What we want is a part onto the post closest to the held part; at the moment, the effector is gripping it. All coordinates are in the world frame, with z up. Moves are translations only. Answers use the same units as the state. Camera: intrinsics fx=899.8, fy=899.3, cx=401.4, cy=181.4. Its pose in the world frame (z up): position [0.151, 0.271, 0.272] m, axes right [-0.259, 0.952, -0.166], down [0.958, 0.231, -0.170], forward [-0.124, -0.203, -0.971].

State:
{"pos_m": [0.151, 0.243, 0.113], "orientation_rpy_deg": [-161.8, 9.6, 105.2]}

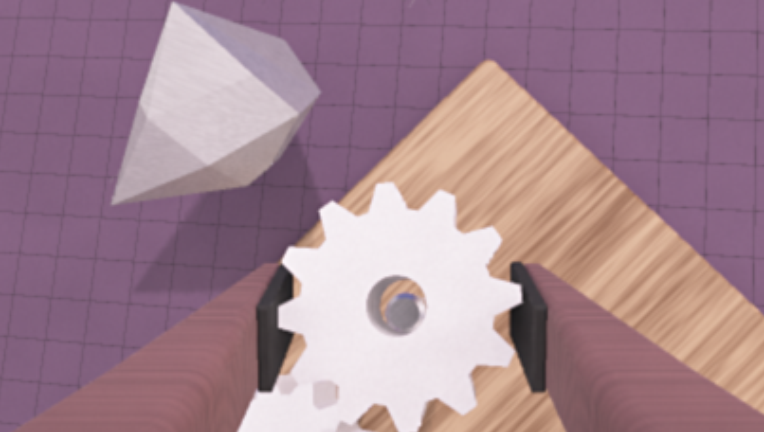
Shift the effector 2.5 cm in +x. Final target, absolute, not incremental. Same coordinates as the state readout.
[0.176, 0.243, 0.113]

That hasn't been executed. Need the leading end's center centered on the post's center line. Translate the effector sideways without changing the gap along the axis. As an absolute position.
[0.153, 0.241, 0.113]
